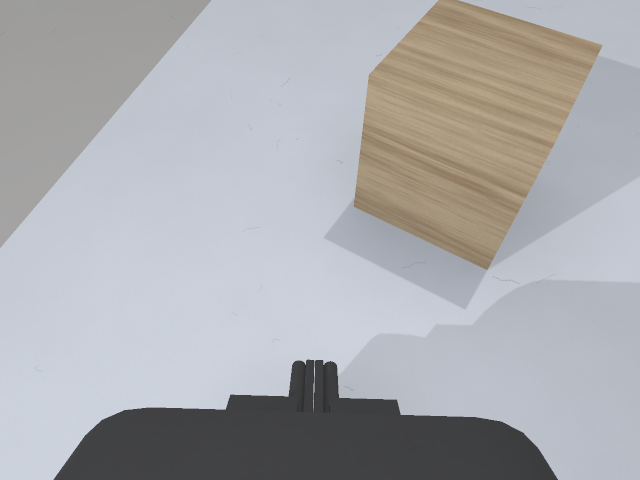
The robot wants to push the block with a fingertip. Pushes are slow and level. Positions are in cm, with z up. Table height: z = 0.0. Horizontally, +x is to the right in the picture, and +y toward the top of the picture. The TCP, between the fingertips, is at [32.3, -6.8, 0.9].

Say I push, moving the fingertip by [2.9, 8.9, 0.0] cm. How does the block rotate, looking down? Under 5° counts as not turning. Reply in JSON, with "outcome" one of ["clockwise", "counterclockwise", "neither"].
{"outcome": "clockwise"}

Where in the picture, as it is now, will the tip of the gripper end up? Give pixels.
[395, 152]

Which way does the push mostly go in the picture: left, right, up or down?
up

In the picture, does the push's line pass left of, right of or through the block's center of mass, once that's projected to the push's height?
Left of it

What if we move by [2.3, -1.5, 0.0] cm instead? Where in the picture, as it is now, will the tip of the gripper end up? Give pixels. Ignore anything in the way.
[410, 451]

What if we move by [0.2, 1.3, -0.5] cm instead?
[320, 352]

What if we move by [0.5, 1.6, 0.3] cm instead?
[332, 328]

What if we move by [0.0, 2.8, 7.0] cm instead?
[319, 99]
